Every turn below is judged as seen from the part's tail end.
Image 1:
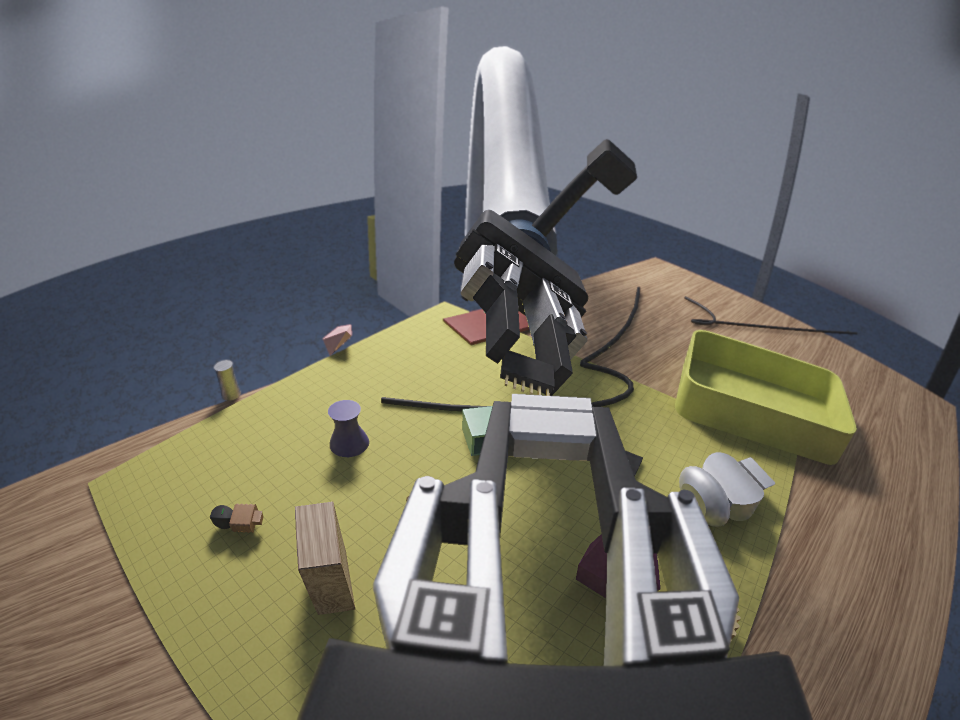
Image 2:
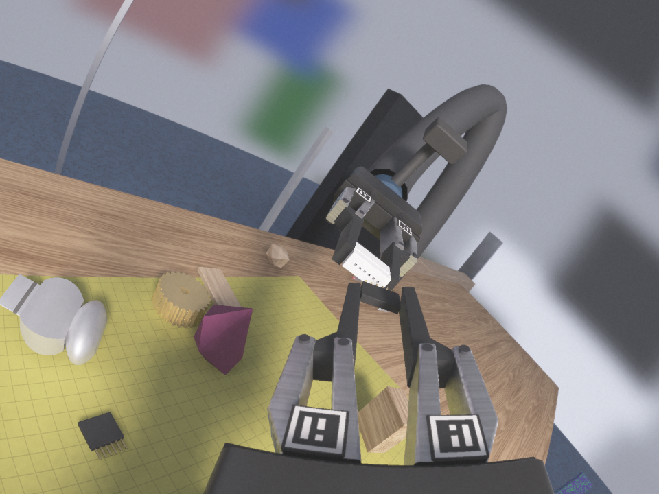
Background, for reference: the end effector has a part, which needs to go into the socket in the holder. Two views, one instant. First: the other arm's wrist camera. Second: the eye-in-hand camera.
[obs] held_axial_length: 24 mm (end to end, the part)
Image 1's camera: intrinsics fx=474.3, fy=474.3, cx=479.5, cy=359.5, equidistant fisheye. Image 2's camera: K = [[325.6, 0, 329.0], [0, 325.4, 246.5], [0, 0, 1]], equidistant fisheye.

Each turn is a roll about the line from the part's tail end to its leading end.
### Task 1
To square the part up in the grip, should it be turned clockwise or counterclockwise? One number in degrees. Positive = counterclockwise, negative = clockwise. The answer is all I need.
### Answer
16
